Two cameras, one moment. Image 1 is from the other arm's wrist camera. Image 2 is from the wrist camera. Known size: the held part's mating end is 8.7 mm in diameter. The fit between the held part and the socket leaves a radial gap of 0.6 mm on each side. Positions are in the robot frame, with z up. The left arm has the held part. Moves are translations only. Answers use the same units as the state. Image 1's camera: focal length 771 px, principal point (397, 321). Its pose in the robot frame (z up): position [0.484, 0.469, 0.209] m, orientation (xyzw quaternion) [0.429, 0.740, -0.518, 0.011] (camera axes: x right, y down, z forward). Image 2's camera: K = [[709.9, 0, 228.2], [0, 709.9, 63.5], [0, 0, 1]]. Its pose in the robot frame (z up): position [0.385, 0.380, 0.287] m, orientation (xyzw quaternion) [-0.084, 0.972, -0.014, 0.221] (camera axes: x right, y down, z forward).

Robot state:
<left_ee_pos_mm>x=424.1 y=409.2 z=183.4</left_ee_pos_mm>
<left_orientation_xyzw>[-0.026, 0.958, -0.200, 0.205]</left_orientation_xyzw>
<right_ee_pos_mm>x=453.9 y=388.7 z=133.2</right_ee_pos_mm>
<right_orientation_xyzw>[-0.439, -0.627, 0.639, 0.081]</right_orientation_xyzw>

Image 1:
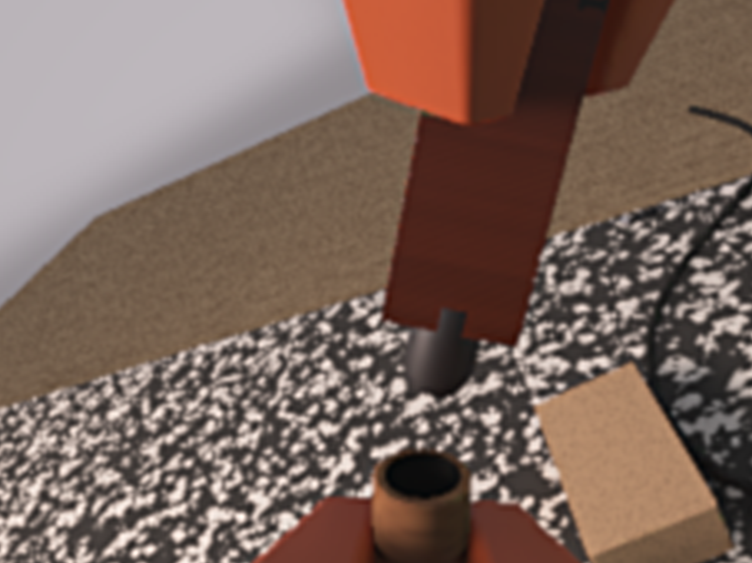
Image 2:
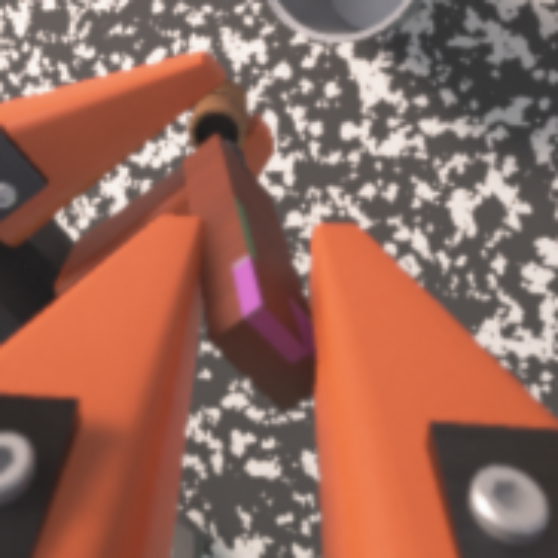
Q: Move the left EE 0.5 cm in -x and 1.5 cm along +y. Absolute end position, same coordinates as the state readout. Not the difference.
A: x=419.1 y=424.2 z=183.4

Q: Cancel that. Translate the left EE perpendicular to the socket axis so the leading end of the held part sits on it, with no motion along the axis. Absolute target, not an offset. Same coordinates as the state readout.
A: x=425.8 y=409.5 z=184.1
